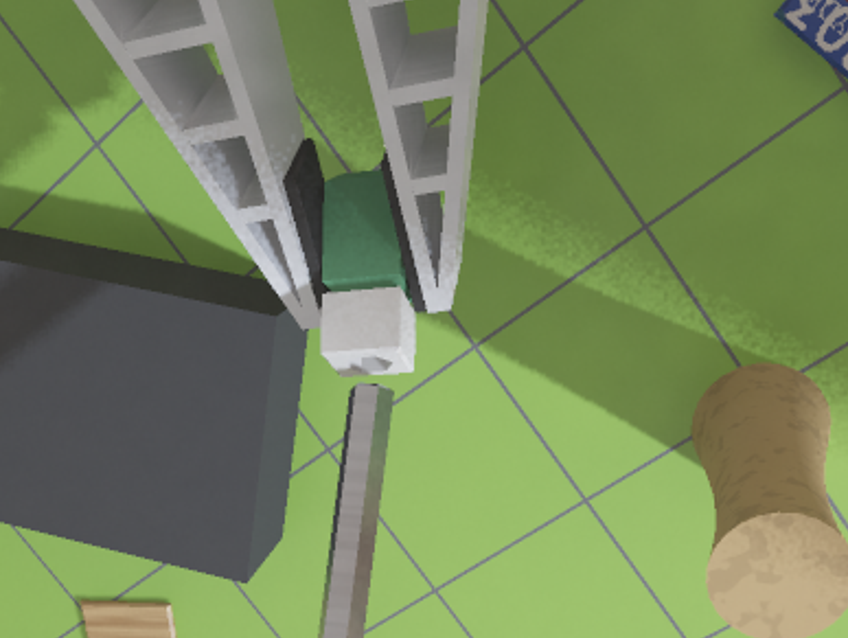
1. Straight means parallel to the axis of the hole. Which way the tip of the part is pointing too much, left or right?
It points too much to the right.

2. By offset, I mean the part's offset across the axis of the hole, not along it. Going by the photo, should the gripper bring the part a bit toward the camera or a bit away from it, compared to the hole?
A bit toward the camera, 2.2 mm.

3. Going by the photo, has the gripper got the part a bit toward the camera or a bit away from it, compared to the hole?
A bit away from the camera, 2.2 mm.
